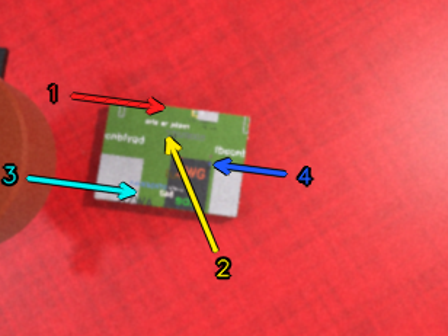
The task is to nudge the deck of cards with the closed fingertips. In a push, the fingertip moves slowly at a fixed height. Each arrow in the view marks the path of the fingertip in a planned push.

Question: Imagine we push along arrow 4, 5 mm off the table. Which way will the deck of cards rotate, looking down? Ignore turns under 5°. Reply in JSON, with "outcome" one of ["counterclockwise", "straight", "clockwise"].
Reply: {"outcome": "straight"}
